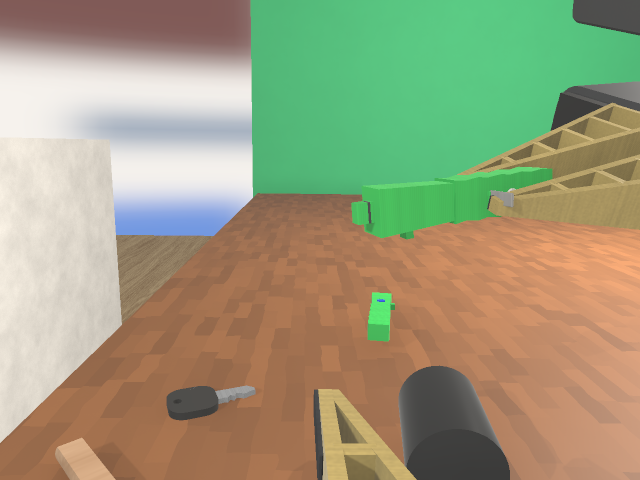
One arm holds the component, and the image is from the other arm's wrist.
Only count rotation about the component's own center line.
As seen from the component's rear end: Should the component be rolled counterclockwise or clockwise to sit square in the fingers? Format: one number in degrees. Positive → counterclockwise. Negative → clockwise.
18
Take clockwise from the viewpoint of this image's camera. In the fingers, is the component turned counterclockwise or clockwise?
Counterclockwise
